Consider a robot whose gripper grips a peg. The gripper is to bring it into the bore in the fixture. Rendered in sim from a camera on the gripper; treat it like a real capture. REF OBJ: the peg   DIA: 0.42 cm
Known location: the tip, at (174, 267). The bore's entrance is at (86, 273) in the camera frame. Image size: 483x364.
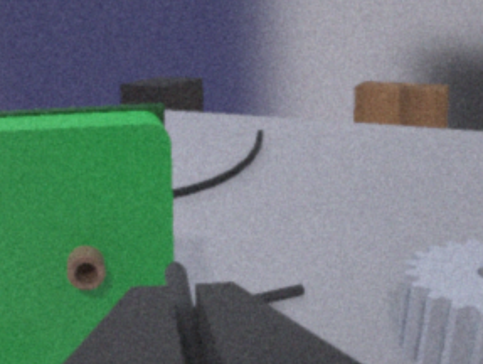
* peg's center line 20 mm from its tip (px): (182, 315)
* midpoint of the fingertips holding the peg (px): (182, 308)
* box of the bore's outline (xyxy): [74, 262, 97, 284]
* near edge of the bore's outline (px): (84, 262)
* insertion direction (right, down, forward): [-0.09, -0.18, 0.98]
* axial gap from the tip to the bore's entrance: 23.5 mm
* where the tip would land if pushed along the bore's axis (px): (160, 227)

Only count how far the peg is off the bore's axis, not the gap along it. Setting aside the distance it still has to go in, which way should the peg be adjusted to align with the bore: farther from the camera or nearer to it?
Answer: Farther

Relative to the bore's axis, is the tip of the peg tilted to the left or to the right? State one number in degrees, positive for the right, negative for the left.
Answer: 4

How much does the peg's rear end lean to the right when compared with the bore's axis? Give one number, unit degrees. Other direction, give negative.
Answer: -4

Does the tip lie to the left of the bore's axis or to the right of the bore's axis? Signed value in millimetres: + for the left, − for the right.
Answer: -18.5

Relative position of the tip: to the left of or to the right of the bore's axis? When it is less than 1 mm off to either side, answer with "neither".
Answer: right
